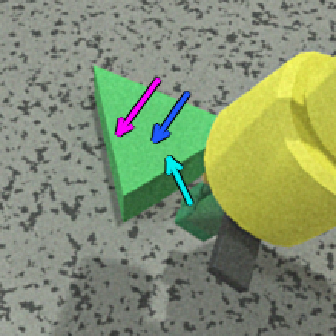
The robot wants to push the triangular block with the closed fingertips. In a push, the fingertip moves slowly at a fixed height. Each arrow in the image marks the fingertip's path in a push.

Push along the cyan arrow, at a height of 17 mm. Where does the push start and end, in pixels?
From (190, 202) to (169, 159)

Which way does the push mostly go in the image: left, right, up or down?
up

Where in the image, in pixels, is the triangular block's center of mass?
(151, 140)

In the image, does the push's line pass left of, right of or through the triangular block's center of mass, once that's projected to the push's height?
Through it

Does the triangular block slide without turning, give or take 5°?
Yes
